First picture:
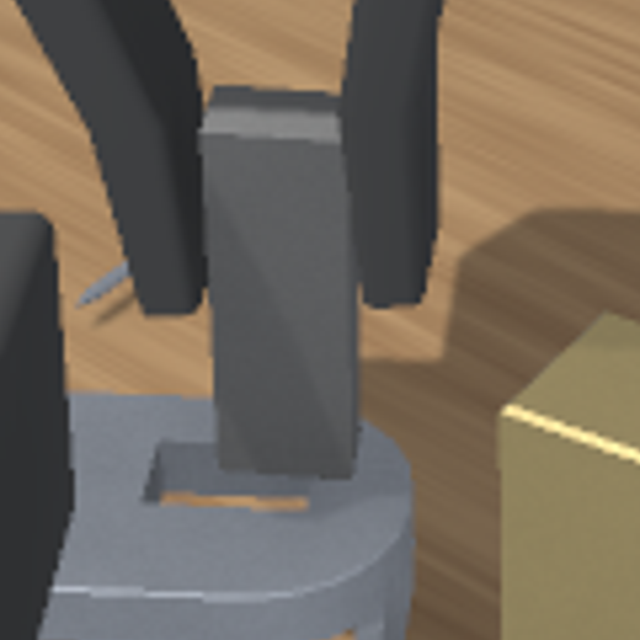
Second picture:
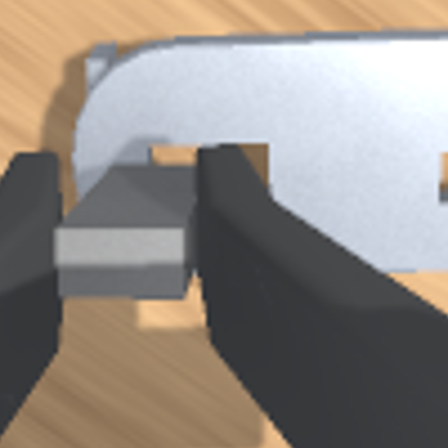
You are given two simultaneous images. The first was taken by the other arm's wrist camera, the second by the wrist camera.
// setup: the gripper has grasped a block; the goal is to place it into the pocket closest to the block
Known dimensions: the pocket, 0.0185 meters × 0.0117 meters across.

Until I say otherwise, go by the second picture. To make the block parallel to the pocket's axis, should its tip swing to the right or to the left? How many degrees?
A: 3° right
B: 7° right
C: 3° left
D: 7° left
C

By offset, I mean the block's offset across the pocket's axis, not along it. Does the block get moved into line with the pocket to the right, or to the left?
right

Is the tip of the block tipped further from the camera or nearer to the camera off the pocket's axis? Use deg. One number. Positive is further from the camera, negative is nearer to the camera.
6

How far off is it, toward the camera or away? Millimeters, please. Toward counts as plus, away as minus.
-1 mm

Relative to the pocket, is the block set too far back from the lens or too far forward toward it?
Too far back from the lens, 1 mm.
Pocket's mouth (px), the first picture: (230, 474)
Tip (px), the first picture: (290, 451)
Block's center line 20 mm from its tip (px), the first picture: (286, 316)
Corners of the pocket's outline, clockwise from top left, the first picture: (158, 440), (318, 447), (305, 510), (140, 503)
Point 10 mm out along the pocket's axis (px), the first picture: (225, 402)
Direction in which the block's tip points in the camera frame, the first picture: [-0.01, 0.77, 0.64]
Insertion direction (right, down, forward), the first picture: [0.02, 0.84, 0.54]
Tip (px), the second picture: (162, 190)
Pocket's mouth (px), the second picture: (209, 182)
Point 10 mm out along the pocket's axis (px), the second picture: (207, 201)
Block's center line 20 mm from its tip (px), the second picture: (147, 217)
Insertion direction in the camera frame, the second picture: [0.08, -0.28, 0.96]
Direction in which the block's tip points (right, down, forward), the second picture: [0.13, -0.17, 0.98]
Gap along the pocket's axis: 3 mm
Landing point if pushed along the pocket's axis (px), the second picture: (164, 184)
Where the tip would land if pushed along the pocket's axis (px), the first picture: (291, 476)
